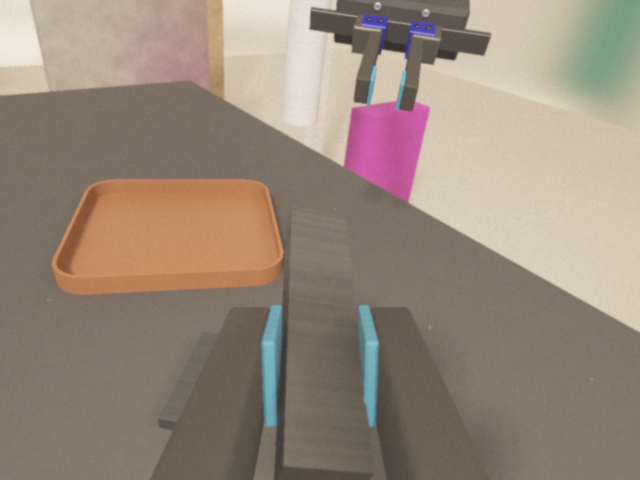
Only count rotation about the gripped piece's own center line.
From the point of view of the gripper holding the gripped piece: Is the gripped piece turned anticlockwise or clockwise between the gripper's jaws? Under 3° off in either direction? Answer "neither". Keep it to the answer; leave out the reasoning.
Clockwise
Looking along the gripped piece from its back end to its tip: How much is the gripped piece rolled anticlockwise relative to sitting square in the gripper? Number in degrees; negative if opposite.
-15
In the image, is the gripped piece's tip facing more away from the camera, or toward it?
Away
